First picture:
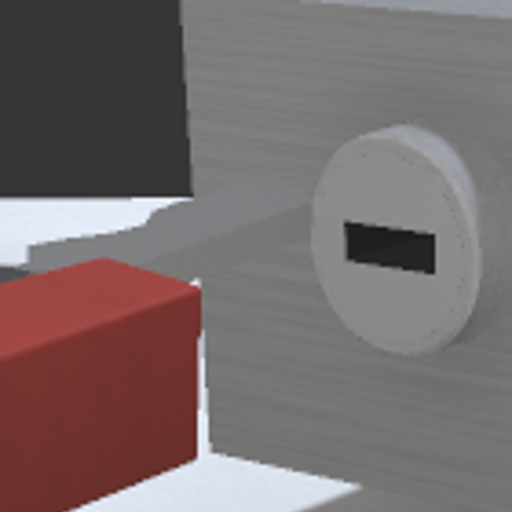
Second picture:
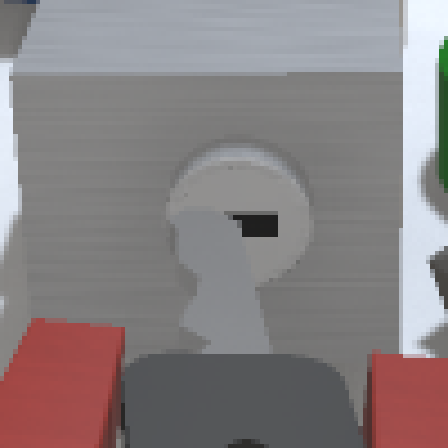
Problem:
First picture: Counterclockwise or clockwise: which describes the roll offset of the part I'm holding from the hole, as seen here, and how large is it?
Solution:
Clockwise, 6°.
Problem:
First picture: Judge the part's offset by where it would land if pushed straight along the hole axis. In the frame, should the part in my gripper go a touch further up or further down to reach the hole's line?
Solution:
down
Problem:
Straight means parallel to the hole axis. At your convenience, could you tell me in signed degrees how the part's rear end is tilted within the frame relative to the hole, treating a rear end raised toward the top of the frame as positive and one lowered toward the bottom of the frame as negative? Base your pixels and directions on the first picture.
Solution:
-2°
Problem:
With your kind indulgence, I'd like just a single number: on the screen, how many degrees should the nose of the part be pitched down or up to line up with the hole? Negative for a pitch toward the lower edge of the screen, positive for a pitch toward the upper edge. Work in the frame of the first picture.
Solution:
-2°
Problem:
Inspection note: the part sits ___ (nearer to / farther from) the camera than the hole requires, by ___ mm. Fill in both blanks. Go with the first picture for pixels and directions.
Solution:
Farther from, 2.6 mm
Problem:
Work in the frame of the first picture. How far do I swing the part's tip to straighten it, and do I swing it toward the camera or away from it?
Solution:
9°, toward the camera
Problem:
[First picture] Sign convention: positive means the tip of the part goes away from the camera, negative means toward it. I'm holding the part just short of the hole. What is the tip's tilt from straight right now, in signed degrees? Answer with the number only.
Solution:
9
